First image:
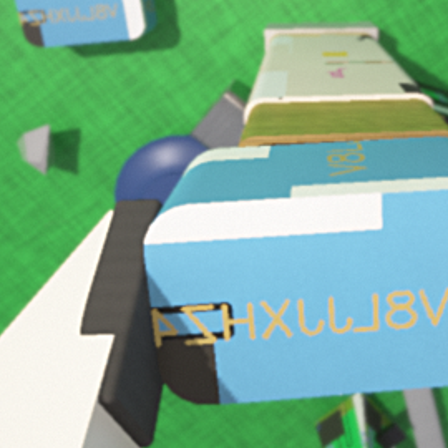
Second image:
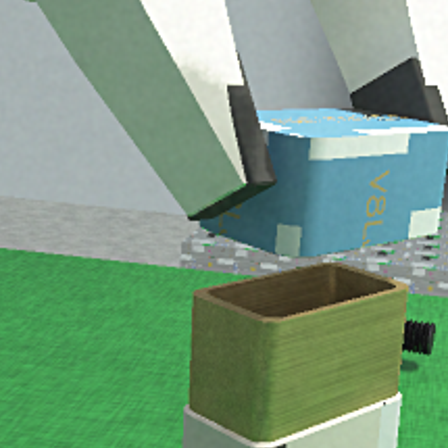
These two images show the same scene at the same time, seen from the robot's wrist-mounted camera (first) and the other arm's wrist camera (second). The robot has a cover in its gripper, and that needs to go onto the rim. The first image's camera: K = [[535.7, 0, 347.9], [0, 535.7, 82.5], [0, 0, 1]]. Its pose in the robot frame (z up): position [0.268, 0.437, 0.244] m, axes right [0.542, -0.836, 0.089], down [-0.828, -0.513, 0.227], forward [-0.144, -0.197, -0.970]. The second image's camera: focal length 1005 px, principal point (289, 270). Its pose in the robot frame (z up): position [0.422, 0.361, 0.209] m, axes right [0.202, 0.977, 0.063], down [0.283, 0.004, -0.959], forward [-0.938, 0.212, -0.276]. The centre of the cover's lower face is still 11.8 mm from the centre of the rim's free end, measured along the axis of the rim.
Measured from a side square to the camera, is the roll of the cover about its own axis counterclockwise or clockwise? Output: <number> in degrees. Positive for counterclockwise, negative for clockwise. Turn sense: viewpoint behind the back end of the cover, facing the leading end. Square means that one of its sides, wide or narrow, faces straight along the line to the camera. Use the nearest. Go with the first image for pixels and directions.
-2
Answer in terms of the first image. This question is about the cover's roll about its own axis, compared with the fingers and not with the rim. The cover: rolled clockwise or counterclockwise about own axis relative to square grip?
Counterclockwise
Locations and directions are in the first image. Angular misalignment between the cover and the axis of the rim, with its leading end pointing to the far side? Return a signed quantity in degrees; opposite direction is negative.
2
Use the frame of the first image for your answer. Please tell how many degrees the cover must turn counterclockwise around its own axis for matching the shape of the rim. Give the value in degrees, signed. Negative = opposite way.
-2
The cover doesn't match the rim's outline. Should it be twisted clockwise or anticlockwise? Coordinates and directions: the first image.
clockwise
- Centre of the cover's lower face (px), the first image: (333, 222)
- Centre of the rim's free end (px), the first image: (351, 191)
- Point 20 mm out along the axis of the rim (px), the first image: (363, 247)
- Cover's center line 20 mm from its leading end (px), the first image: (338, 293)
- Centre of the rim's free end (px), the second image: (304, 289)
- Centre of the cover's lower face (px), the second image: (322, 228)
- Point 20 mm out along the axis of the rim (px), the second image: (311, 189)
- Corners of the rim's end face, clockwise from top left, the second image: (185, 291), (333, 260), (415, 286), (268, 324)
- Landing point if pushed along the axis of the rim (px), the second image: (318, 285)
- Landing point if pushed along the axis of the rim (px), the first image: (329, 192)
